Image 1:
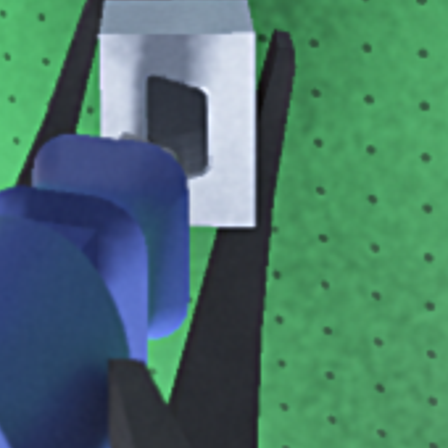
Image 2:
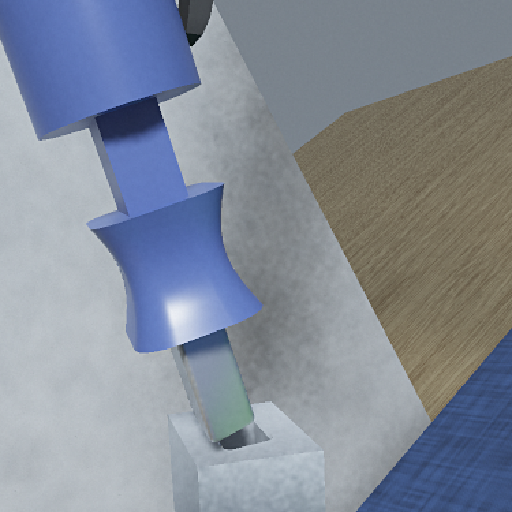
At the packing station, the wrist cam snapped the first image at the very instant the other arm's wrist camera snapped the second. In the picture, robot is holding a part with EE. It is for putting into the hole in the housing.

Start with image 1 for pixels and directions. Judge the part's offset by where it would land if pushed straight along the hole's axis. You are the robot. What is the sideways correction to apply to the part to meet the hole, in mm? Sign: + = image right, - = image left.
+3 mm
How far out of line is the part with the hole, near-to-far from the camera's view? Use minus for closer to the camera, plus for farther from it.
+5 mm
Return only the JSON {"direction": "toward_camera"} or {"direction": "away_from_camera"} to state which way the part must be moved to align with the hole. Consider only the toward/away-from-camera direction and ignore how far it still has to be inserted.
{"direction": "toward_camera"}
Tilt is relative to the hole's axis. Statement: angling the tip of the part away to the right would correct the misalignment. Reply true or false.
false
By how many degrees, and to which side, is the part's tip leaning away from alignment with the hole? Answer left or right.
15 degrees, right
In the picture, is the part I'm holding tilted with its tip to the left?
No
